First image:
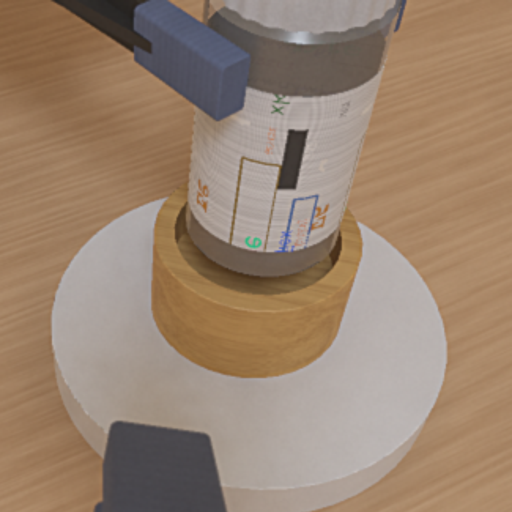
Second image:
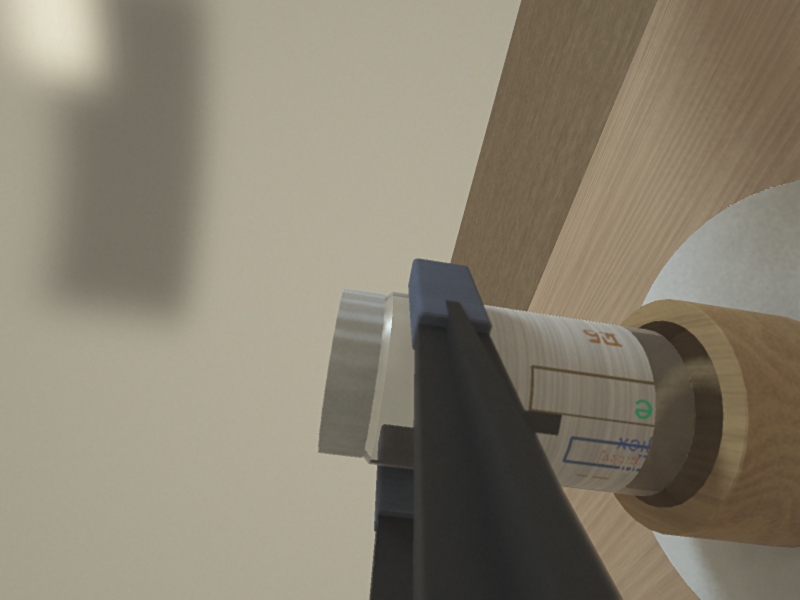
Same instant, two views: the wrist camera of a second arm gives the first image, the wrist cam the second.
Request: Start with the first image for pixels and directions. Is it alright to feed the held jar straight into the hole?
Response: Yes. It's lined up and straight, so push it straight in.
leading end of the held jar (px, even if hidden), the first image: (260, 226)
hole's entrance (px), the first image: (257, 233)
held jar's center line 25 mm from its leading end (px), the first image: (271, 166)
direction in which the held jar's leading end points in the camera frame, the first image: [0.00, 0.60, 0.80]
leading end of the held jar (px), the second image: (640, 409)
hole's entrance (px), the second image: (651, 409)
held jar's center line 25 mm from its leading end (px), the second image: (564, 399)
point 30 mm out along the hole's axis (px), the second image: (558, 397)
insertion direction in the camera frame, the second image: [0.99, 0.15, 0.08]
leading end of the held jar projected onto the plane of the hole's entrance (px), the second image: (649, 411)
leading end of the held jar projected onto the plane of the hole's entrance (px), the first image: (259, 232)

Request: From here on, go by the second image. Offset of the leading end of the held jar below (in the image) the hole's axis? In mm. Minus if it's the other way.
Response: 1
